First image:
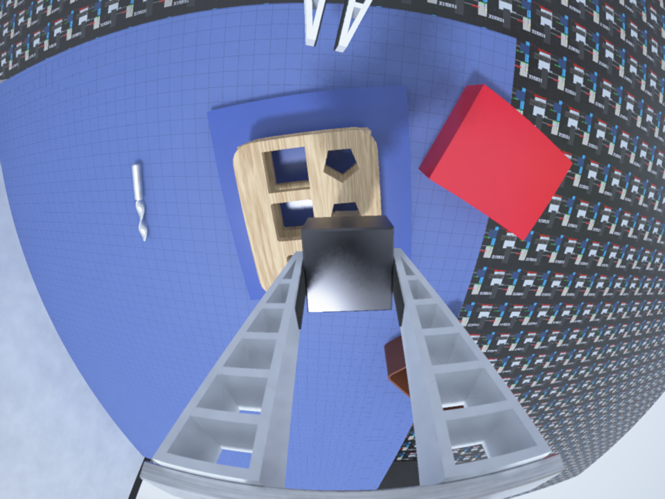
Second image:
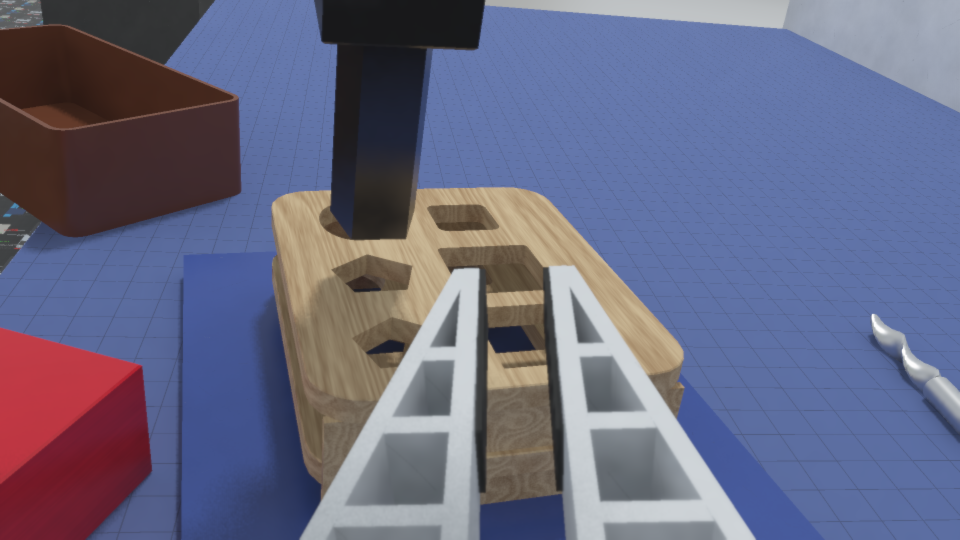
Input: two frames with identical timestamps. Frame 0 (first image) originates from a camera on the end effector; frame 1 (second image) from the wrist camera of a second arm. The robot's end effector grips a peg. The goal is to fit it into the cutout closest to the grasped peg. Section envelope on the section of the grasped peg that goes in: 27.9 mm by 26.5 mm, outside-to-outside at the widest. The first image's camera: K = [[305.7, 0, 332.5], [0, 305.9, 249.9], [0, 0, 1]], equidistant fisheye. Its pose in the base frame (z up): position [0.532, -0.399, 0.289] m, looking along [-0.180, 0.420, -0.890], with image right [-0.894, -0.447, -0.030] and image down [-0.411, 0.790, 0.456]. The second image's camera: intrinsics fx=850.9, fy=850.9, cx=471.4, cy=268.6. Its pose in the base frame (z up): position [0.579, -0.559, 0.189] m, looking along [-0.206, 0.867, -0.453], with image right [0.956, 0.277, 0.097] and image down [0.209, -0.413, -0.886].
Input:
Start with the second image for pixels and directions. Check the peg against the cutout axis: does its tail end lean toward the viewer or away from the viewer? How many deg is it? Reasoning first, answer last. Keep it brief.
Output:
If it were straight, the peg would be seen about 66° from end-on
It's seen about 56° from end-on
Its tail end leans 66 - 56 = 10° toward the viewer, so its tip points away from the viewer
Answer: 10 degrees toward
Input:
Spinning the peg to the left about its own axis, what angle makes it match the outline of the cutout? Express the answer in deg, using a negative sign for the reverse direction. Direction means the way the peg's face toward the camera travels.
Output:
-3
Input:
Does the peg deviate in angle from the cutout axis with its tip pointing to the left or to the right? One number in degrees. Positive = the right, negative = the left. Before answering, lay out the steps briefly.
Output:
Tip at (374, 218)
50 mm back along its center line: (386, 75)
If it were straight, that would be at (381, 65)
The difference has a component of 4.6 px to the right
At about 3.42 px/mm, that's 4.6 / 3.42 = 1.3 mm
Its tail end leans asin(1.3 / 50) = 1° that way, so its tip points to the left
Answer: -1
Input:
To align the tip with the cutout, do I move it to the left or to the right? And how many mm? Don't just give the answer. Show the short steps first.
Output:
Tip at (374, 218), cutout at (374, 273)
Gap along the axis ≈ 20.5 mm
Pushed straight in, it lands at (371, 274)
Its miss has a component of 3.0 px to the left
Scale that way ≈ 3.0 px/mm
Offset = 3.0 / 3.0 = 1.0 mm
Answer: 1.0 mm right
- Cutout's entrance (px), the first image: (345, 216)
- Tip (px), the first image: (347, 226)
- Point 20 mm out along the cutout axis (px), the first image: (346, 226)
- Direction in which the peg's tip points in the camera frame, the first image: [0.04, -0.29, 0.96]
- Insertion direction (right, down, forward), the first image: [0.03, -0.46, 0.89]
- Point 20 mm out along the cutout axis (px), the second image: (377, 219)
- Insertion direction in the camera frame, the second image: [-0.10, 0.89, 0.45]
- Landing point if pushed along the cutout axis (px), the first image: (347, 216)
